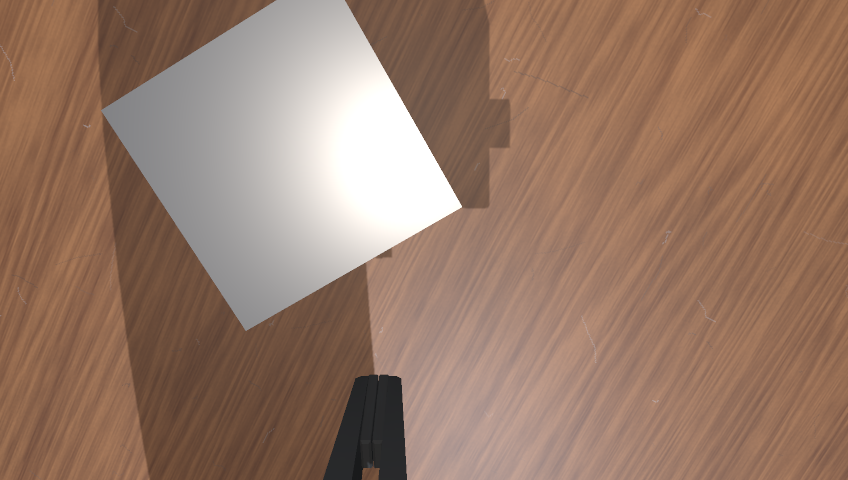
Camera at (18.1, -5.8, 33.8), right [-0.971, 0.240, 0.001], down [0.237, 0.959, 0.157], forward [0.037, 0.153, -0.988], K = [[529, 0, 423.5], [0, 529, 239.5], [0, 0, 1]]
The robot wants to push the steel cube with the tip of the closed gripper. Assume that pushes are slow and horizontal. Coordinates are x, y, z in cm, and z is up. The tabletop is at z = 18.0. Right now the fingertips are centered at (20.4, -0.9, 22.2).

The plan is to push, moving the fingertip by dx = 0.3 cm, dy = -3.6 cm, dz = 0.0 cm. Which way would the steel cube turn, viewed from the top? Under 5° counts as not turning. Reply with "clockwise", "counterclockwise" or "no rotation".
no rotation

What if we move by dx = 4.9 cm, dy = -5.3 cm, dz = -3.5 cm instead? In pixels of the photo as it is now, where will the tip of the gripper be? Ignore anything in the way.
(175, 201)

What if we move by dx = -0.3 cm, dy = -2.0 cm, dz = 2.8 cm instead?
(352, 346)

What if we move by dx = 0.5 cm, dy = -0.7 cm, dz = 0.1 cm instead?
(352, 363)

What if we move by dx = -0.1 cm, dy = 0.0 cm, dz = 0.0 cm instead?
(385, 385)

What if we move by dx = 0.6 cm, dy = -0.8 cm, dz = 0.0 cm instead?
(344, 359)

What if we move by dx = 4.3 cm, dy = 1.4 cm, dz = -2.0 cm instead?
(248, 437)
